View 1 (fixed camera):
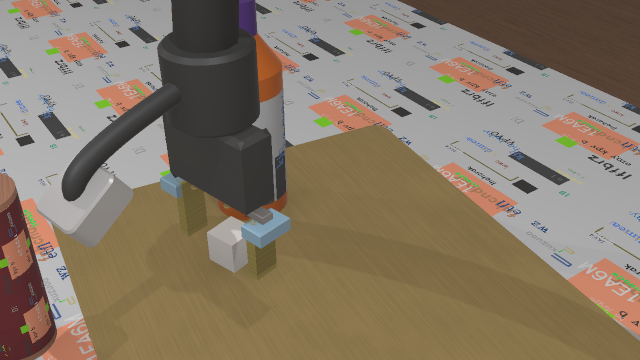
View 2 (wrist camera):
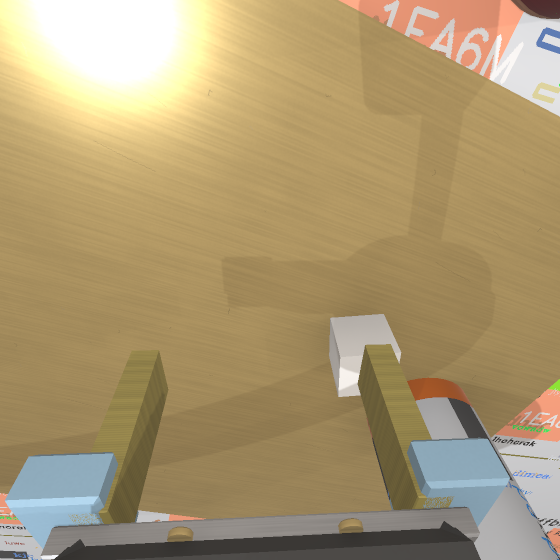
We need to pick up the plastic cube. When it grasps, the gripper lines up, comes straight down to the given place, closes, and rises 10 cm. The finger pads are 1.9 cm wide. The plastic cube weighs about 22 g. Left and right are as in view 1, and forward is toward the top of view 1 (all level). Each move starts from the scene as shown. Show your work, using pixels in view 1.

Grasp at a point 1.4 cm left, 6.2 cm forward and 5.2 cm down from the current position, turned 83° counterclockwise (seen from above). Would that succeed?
Open fingertips: [189, 267] and [254, 235]
Their height above the table: 1.3 cm
Way in: clear.
The fingers overlap it by 1.6 cm from their tips.
Width at the pads: 2.8 cm
Once gripped, the pads press on it head-on.
Weight: about 22 g
Center of mass: [232, 244], 0.1 cm horizontally from the middle of where it's gripped
The pads can hold that.
Answer: Yes

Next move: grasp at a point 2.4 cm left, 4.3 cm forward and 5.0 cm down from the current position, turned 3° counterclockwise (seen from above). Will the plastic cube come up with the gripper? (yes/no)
Open fingertips: [181, 248] and [236, 281]
Their height above the table: 1.5 cm
Way in: clear.
Between the pads: nothing. They close 0.8 cm to the side of it.
Answer: no
